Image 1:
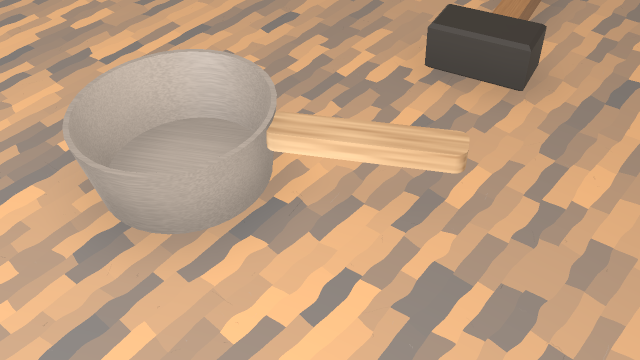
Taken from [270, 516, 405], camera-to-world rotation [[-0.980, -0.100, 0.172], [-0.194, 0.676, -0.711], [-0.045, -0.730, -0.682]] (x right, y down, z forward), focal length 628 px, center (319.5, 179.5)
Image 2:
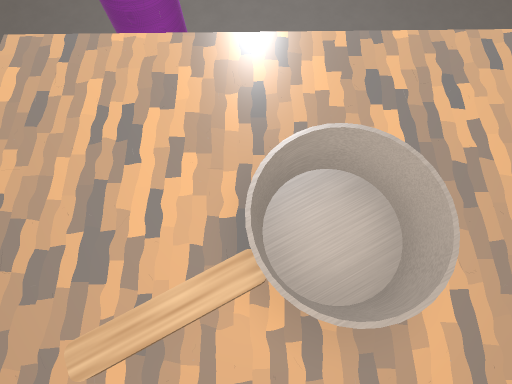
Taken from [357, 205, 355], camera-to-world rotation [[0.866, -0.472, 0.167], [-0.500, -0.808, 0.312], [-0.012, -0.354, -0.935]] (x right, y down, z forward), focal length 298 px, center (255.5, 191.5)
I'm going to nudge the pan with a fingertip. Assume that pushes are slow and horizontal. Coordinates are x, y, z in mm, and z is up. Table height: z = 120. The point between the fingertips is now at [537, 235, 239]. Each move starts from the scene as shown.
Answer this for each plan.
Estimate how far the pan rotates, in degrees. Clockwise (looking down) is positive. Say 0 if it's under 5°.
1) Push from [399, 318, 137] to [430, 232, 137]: 11
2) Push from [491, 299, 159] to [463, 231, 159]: 17
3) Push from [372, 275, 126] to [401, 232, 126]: -12
